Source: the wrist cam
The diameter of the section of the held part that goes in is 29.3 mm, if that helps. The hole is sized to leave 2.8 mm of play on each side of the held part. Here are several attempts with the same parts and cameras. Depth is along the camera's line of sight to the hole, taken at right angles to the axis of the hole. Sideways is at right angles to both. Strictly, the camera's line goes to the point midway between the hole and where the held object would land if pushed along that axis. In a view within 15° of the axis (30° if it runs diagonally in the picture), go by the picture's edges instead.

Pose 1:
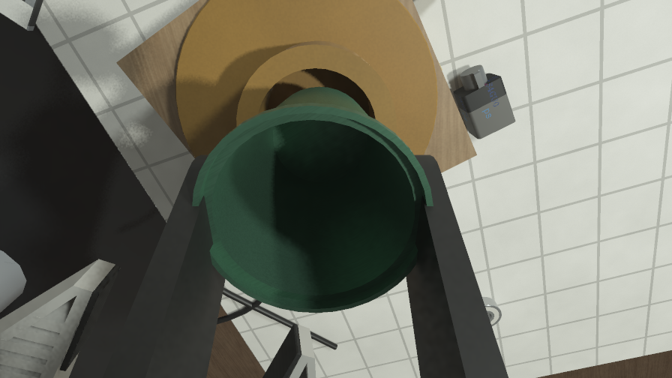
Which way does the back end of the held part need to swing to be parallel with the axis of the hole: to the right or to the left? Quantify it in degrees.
0 degrees
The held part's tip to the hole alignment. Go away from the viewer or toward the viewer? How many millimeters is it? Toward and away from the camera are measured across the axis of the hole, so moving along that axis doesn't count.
2 mm toward
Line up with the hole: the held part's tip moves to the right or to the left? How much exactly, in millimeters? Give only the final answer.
1 mm left
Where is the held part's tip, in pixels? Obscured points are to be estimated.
[320, 138]
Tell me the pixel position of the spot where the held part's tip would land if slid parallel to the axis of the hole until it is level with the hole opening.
[320, 137]

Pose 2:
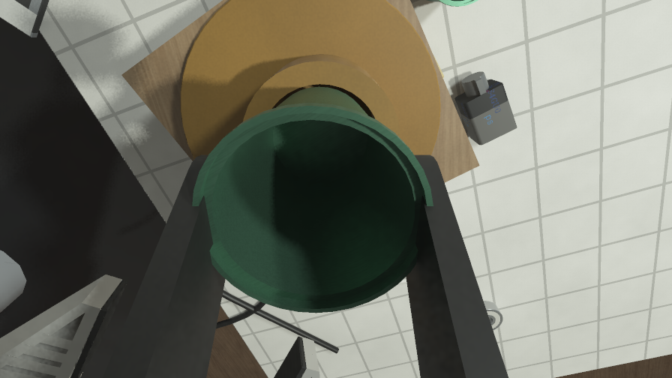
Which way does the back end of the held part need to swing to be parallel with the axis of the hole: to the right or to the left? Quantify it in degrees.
0 degrees
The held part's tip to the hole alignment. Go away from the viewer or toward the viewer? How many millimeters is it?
2 mm away
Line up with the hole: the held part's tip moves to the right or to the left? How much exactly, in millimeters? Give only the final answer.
0 mm
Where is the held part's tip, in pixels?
[320, 138]
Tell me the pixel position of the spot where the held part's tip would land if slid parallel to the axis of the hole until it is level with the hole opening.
[320, 138]

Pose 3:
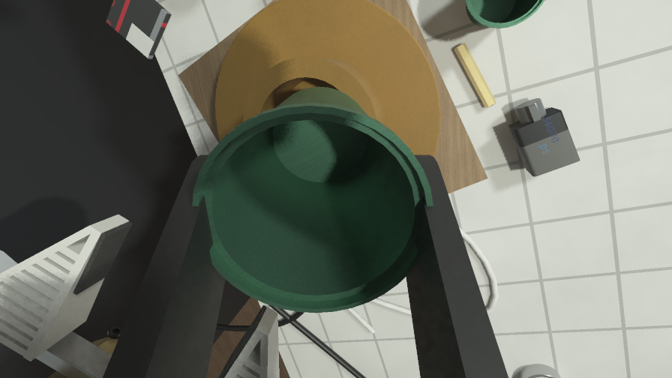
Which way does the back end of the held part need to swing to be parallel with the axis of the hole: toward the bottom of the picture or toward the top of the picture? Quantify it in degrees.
14 degrees up
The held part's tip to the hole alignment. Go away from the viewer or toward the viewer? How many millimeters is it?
7 mm away
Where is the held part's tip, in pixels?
[320, 138]
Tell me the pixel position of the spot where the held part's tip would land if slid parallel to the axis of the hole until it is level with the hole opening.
[330, 132]

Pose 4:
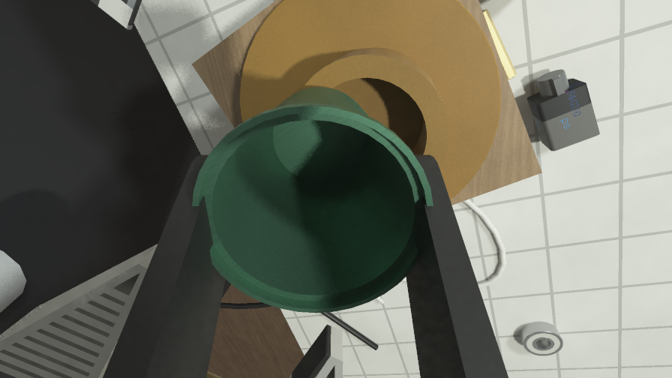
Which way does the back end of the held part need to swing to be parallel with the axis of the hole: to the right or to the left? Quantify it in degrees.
10 degrees left
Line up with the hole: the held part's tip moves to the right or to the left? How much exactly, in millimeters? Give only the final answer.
12 mm right
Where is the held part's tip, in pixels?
[320, 138]
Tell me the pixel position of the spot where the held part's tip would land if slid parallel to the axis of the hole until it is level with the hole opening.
[322, 134]

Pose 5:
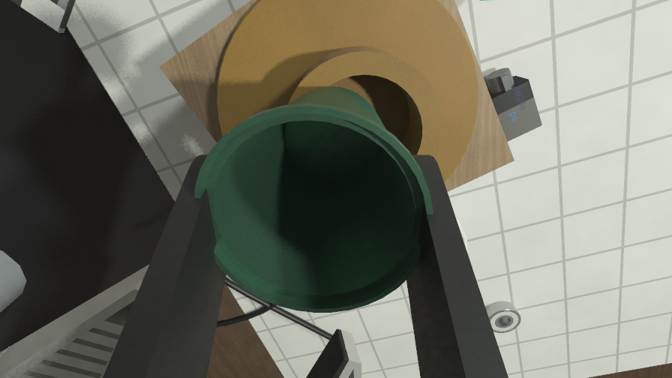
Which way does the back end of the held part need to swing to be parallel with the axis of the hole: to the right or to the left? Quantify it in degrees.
3 degrees right
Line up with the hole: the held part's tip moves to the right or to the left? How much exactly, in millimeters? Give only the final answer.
9 mm right
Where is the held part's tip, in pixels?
[331, 138]
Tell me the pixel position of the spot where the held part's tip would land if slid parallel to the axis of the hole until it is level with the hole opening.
[331, 137]
